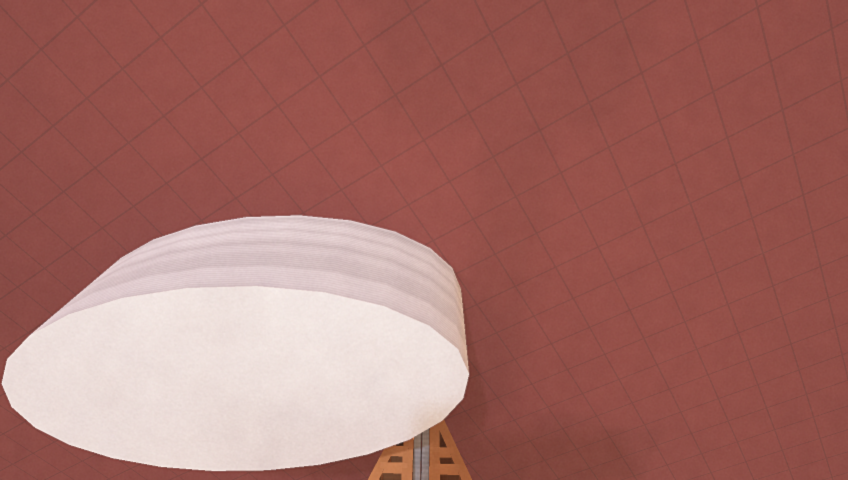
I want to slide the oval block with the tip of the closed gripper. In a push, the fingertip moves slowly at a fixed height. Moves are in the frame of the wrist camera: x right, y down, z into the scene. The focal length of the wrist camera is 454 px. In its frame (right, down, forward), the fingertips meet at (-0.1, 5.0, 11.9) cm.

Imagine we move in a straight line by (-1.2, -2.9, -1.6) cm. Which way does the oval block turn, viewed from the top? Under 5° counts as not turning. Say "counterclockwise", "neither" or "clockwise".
counterclockwise
